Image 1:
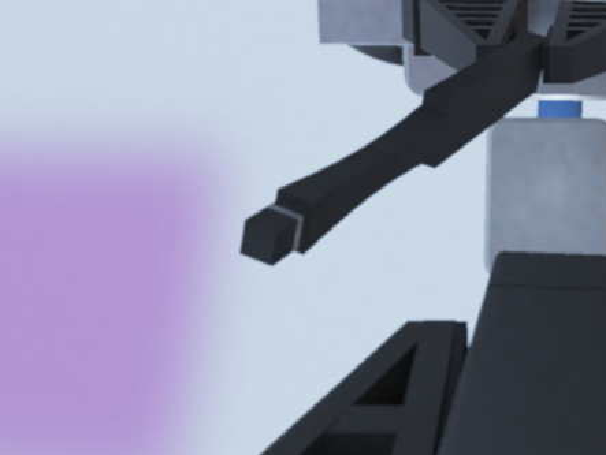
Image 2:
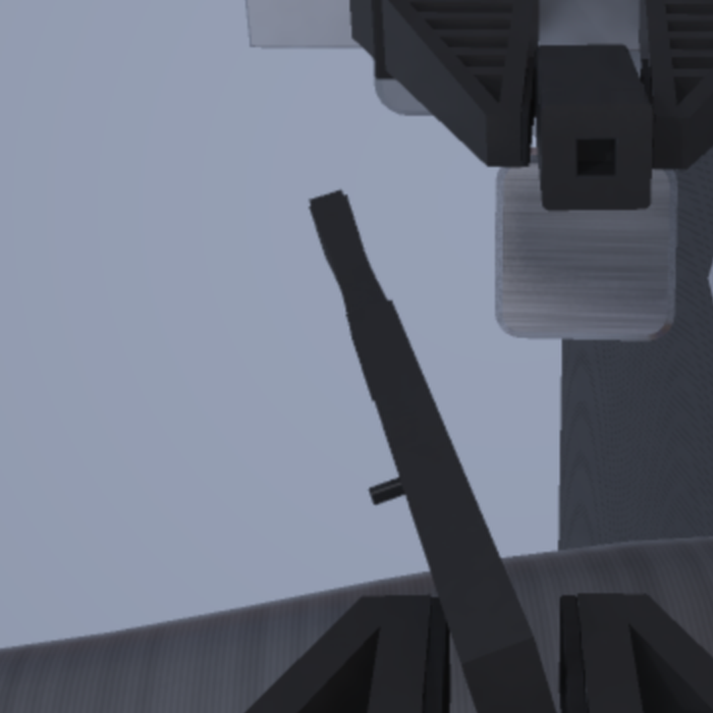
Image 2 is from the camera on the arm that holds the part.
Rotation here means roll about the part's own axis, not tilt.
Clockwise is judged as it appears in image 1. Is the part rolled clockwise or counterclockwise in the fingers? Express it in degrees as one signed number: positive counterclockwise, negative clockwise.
-14

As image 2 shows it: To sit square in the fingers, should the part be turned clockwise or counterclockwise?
Clockwise

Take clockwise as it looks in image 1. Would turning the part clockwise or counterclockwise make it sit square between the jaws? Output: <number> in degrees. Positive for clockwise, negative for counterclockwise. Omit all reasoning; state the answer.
-14
